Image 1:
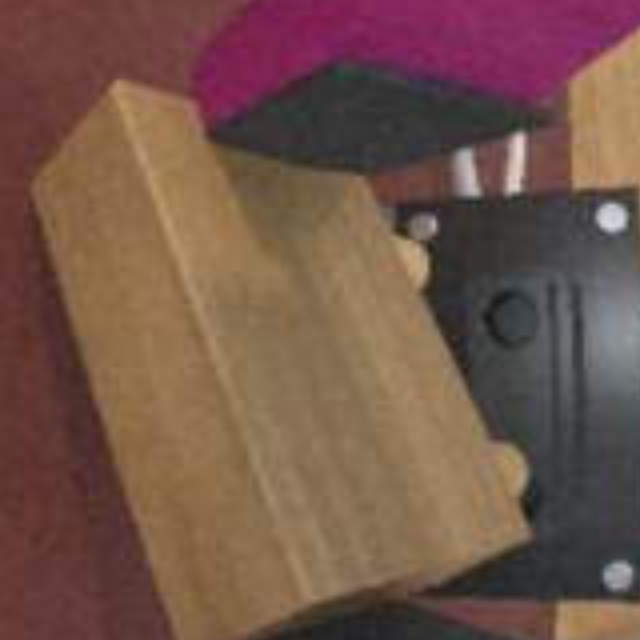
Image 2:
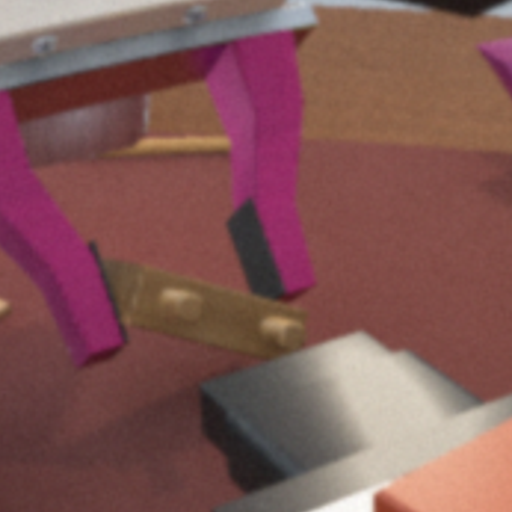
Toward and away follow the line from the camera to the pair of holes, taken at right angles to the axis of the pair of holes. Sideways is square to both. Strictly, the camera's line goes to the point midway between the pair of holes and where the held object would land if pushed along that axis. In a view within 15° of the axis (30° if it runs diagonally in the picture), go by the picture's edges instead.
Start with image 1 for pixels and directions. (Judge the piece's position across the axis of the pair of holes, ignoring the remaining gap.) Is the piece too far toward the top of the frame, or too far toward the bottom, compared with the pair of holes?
Too far toward the top

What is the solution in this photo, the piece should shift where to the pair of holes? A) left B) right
B

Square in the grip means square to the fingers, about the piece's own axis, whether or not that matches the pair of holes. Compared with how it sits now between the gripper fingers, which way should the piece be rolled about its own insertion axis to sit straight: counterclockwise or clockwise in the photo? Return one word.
clockwise

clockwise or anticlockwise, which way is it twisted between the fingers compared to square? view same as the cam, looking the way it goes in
anticlockwise

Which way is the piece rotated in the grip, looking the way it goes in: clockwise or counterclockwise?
counterclockwise

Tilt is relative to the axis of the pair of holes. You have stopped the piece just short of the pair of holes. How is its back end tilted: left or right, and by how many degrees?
Left, 19°

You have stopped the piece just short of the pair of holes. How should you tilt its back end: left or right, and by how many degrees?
Right, 19°

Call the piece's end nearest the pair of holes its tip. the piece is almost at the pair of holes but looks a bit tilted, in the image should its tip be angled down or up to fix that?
its tip should be angled up.

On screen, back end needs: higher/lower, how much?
Lower, 3°

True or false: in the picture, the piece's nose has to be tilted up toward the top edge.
True

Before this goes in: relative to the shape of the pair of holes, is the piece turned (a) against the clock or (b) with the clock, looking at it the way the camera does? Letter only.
a

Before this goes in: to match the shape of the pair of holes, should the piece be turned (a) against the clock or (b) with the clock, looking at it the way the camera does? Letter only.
b

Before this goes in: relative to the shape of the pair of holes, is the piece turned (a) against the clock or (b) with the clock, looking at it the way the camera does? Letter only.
a
